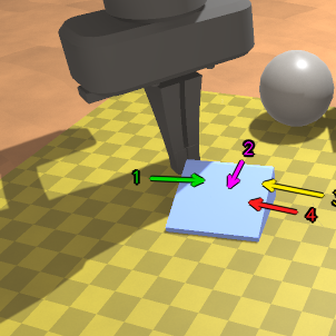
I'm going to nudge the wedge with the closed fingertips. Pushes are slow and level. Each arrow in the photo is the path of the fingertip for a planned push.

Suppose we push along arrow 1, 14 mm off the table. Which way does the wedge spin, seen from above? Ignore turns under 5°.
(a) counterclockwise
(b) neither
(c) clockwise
c
